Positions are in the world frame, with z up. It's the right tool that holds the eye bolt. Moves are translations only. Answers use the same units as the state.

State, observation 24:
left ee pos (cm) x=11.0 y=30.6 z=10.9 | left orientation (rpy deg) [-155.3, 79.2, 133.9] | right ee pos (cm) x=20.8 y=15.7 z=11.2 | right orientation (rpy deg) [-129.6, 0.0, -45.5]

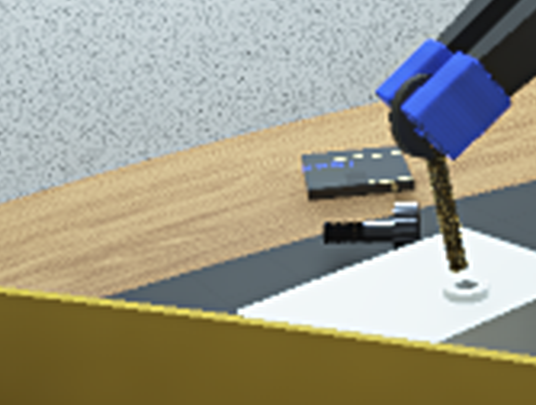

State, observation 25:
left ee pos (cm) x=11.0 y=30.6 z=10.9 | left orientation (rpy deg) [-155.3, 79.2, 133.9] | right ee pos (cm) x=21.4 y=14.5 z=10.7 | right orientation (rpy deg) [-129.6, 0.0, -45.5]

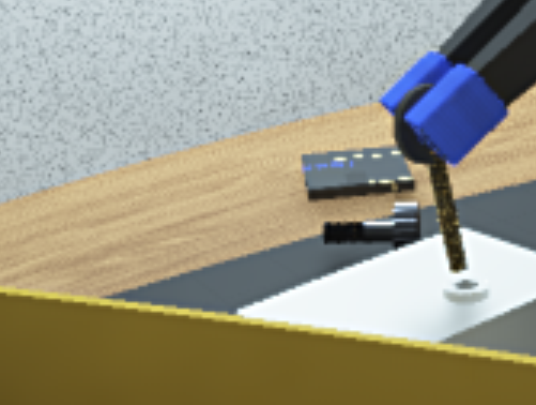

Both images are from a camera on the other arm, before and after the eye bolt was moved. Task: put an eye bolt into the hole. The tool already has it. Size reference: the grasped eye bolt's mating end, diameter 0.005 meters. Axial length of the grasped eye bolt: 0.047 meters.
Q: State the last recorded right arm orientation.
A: [-129.6, 0.0, -45.5]
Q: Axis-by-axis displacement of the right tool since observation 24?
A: x=0.6 y=-1.2 z=-0.5
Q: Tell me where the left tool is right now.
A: x=11.0 y=30.6 z=10.9
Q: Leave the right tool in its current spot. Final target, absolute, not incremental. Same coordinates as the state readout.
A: x=21.4 y=14.5 z=10.7
